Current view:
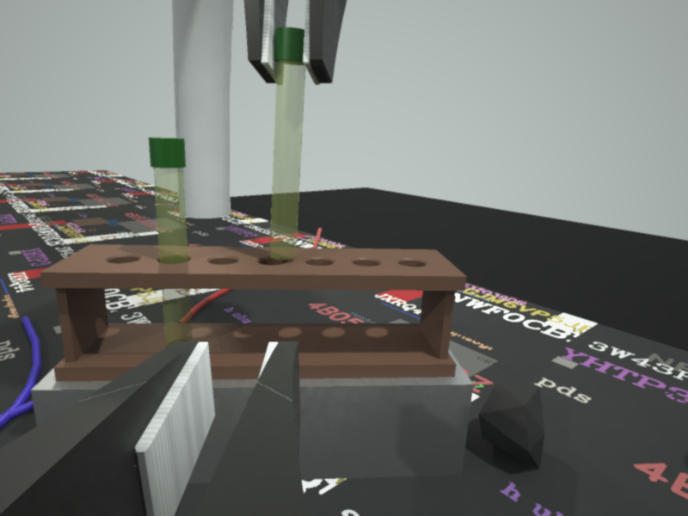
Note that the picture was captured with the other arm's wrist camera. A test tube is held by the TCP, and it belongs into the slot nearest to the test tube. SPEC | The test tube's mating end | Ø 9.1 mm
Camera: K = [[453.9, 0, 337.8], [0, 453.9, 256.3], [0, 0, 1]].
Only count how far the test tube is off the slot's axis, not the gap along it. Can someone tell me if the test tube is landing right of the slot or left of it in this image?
It's landing right of it.
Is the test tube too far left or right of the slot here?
right
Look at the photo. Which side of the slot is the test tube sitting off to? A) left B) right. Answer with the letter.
B
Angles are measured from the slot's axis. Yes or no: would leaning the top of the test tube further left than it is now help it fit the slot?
yes
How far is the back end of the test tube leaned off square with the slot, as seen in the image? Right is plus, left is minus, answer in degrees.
2°
